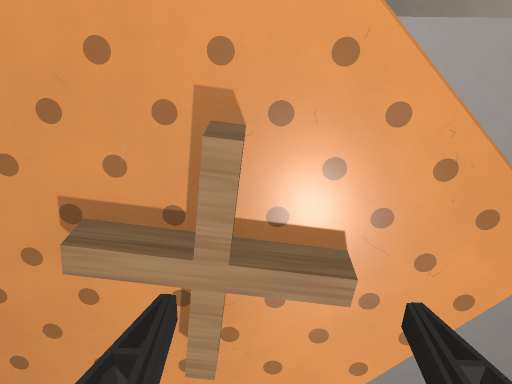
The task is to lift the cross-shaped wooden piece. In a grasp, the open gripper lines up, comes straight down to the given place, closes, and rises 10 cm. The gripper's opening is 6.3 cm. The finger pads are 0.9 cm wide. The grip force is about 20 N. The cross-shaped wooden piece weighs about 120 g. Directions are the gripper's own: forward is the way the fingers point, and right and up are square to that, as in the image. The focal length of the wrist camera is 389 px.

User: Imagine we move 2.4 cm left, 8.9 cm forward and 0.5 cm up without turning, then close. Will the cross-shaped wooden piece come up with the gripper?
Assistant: No

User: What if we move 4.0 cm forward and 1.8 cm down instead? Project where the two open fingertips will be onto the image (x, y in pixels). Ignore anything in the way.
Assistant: (200, 272) and (361, 278)

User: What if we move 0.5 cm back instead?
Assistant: (173, 320) and (410, 328)
